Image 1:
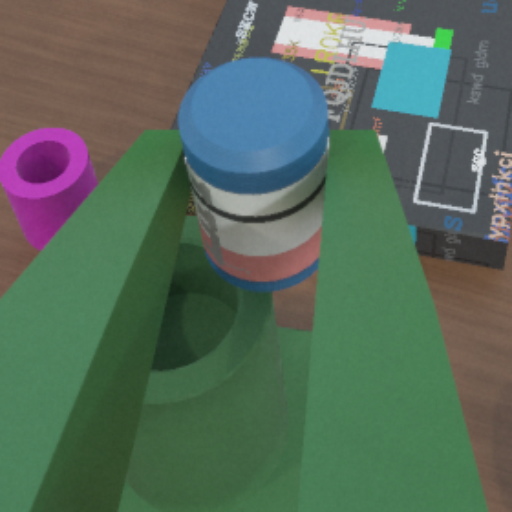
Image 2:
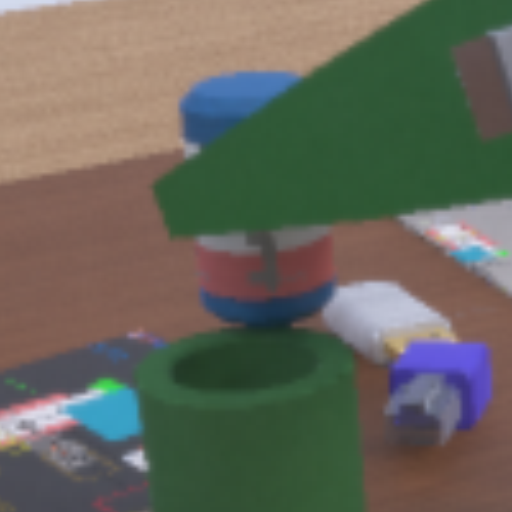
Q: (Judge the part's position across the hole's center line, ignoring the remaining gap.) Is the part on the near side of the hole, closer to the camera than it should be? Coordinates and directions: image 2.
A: No
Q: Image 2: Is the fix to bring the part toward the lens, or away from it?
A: Toward the lens, 17.1 mm.
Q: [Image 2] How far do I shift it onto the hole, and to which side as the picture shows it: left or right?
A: 4.5 mm to the left
